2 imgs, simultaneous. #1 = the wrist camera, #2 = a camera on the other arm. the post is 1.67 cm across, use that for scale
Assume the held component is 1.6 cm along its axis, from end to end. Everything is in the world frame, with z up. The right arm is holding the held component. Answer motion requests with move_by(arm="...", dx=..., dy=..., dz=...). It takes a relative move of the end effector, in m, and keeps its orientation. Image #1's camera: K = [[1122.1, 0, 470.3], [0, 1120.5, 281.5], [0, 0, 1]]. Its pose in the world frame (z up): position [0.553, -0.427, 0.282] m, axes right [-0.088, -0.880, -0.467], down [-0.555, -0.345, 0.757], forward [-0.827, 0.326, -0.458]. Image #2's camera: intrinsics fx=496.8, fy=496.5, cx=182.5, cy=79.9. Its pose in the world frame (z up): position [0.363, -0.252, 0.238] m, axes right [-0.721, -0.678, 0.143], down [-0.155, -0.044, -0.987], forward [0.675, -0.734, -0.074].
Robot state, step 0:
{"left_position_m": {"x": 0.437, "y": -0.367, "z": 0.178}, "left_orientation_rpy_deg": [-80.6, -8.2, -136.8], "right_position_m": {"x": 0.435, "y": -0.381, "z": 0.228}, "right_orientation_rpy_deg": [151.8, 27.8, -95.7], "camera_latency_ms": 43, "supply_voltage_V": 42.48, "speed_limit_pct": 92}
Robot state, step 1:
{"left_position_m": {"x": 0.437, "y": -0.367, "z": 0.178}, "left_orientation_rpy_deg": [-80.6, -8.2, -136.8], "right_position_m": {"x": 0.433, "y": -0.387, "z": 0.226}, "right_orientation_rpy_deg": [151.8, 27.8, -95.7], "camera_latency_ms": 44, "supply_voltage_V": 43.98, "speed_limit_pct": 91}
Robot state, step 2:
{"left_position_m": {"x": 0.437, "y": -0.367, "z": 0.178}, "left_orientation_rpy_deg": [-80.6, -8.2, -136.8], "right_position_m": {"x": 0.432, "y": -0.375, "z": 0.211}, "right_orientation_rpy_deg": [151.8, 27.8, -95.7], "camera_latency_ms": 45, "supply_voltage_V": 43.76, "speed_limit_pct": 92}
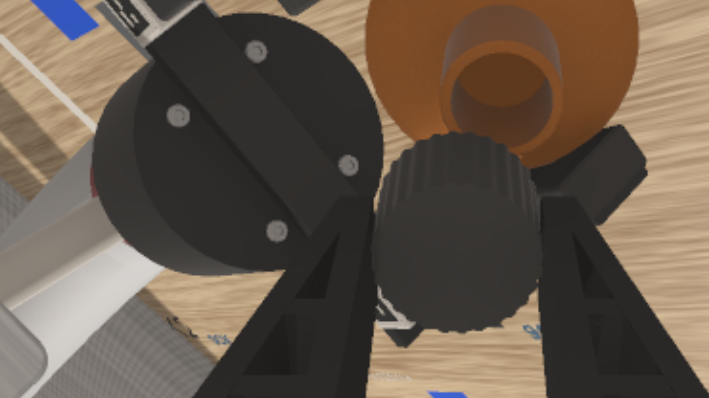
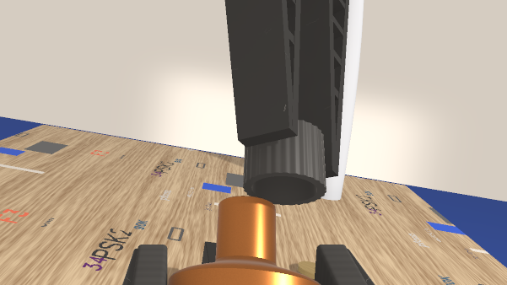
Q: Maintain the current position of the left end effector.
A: move_by(arm="left", dx=0.000, dy=0.000, dz=0.000)
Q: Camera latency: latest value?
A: 45 ms
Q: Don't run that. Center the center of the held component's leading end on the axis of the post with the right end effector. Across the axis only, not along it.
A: move_by(arm="right", dx=0.013, dy=-0.003, dz=-0.009)
